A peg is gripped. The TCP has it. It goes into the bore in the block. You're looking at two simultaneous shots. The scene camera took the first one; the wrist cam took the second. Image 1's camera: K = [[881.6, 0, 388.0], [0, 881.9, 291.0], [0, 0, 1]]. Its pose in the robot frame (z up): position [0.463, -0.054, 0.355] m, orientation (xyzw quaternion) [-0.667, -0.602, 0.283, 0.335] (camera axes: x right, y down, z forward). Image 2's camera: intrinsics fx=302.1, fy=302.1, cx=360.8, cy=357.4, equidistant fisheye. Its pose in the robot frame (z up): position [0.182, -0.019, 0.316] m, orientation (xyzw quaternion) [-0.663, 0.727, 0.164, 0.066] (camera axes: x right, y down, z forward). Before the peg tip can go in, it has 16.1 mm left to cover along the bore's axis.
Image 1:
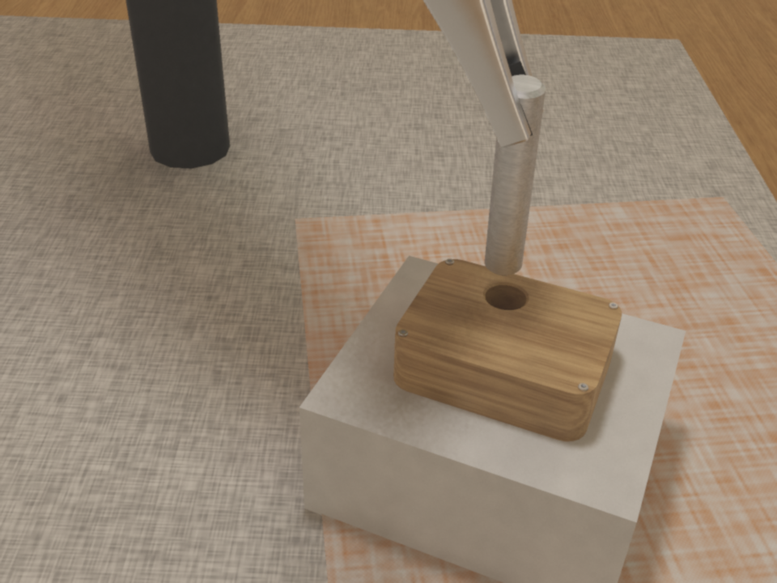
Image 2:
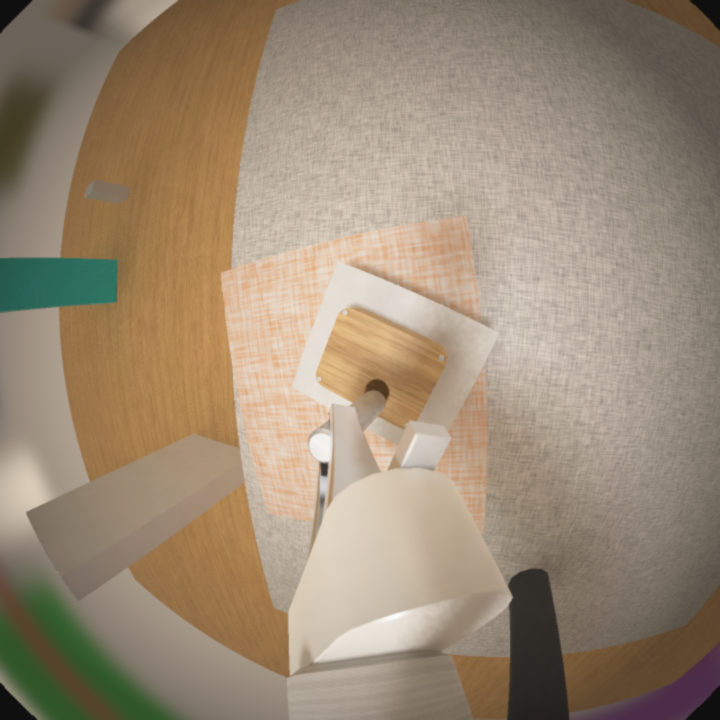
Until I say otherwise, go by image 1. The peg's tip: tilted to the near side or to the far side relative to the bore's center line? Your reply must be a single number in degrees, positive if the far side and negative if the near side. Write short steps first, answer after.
Tip at x=502, y=266
50 mm back along its center line: x=512, y=183
If it were straight, that would be at x=514, y=179
The difference has a component of 3.6 px to the near side
At about 1.1 px/mm, that's 3.6 / 1.1 = 3.3 mm
Its rear end leans asin(3.3 / 50) = 4° that way, so its tip points to the far side
Answer: 4
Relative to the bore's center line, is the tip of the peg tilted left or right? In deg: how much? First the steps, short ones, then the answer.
Tip at x=502, y=266
50 mm back along its center line: x=512, y=183
If it were straight, that would be at x=514, y=179
The difference has a component of 1.3 px left
At about 2.17 px/mm, that's 1.3 / 2.17 = 0.6 mm
Its rear end leans asin(0.6 / 50) = 1° that way, so its tip points right
Answer: Right, 1°
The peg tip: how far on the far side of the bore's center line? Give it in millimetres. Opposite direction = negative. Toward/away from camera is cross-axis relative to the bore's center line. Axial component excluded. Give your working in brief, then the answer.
Image 1: tip at x=502, y=266, bore at x=505, y=295
Image 2: tip at x=374, y=401, bore at x=376, y=391
Let g be the gap along the axis, d the offset away from image 1's camera, and s the offset to the right in image 1
s ≈ -3.5 mm
In image 1 it looks 14.6 mm out along the axis: 0.79 g + 0.61 d = 14.6
In image 2 it looks 4.6 mm across the axis (down is positive): 0.55 d - 0.84 s = 4.6
Solving: g = 16.2 mm, d = 3.0 mm
Answer: 3.0
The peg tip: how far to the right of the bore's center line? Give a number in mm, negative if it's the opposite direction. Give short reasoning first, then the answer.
Tip at x=502, y=266, bore at x=505, y=295
Gap along the axis ≈ 16.1 mm
Pushed straight in, it lands at x=499, y=291
Its miss has a component of 6.9 px left
Scale that way ≈ 1.98 px/mm
Offset = 6.9 / 1.98 = 3.5 mm
Answer: -3.5
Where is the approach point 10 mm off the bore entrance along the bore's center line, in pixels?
x=508, y=280
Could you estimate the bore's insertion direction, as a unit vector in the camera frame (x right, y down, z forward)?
[-0.03, 0.79, 0.62]
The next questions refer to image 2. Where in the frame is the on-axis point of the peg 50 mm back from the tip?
x=355, y=419
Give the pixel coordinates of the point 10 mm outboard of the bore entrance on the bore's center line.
x=373, y=394
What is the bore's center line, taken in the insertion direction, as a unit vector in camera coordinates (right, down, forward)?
[0.31, -0.15, 0.94]
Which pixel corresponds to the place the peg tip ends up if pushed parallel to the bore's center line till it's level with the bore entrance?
x=379, y=396
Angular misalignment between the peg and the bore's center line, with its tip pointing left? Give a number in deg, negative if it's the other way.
1
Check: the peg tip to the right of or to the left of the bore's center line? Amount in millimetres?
Right, 2.9 mm
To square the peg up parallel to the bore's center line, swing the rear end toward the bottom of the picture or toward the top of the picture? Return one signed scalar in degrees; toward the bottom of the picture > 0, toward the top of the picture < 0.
4
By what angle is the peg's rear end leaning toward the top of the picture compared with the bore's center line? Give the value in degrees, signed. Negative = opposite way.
4
